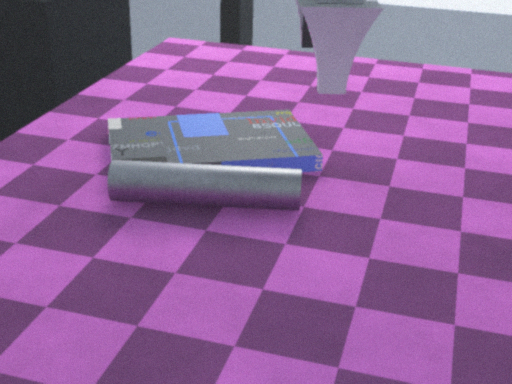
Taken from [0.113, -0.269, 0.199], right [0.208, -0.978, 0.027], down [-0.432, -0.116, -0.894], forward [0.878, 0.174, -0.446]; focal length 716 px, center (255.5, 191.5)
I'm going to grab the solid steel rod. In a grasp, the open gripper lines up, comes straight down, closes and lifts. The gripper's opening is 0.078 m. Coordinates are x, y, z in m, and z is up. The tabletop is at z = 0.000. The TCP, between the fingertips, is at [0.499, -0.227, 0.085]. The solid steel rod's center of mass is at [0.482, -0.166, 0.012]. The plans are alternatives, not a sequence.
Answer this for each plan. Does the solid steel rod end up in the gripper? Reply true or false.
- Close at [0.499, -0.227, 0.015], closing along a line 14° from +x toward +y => false
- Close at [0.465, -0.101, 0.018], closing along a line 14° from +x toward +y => false
